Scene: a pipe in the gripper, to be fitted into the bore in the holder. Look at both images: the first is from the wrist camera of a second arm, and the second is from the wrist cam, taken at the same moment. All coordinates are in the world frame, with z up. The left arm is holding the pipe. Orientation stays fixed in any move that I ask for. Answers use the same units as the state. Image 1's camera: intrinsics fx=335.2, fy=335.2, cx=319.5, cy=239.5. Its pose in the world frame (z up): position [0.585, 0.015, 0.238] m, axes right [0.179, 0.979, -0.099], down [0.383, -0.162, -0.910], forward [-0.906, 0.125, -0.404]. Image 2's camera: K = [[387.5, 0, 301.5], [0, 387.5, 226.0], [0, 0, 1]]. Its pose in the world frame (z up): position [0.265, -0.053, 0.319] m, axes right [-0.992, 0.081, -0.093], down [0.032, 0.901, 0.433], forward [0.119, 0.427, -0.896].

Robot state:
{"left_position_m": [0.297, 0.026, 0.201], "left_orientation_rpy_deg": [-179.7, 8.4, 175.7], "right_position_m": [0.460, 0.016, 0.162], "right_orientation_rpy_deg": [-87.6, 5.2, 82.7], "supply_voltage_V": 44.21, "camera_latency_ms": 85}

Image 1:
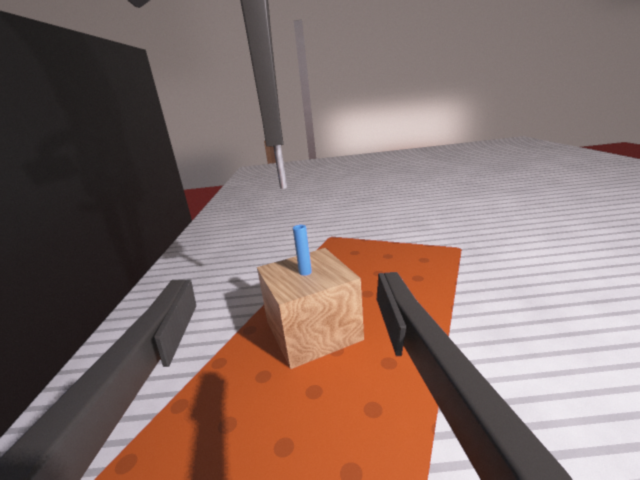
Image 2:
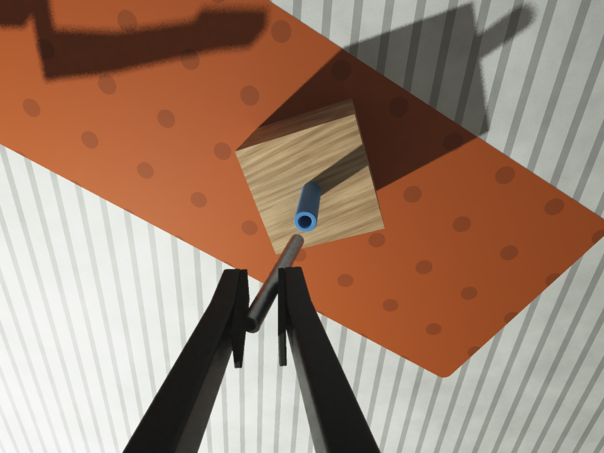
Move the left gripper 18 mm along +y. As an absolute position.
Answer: [0.297, 0.044, 0.201]
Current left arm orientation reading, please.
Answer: [-179.7, 8.4, 175.7]
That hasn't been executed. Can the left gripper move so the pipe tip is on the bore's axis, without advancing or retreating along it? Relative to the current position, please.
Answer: [0.000, 0.009, 0.000]
